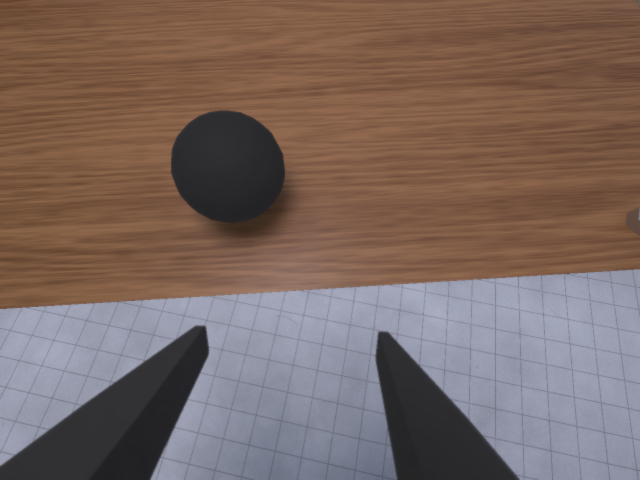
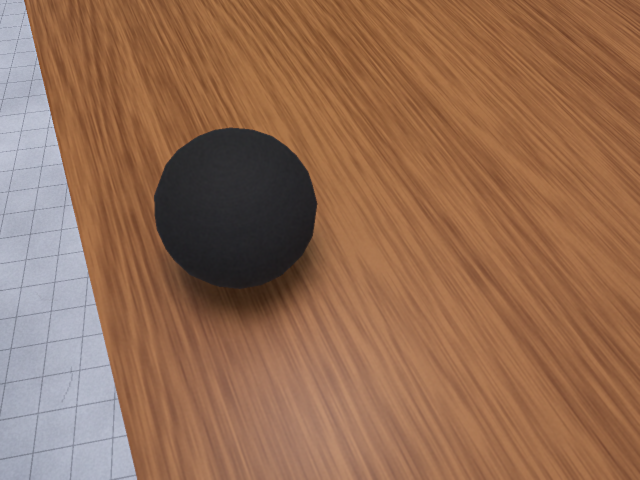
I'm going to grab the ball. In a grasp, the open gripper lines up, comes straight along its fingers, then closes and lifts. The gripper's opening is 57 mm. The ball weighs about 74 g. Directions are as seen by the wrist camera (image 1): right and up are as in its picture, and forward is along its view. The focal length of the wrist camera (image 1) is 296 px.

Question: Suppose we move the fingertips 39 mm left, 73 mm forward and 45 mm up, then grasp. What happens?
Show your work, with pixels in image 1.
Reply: Open fingertips: (188, 221) and (285, 223)
Their height above the table: 18 mm
Way in: clear.
The fingers overlap it by 12 mm from their tips.
They only catch its edge, so the first finger pushes it aside.
Answer: A finger catches its edge, and pushes it aside.
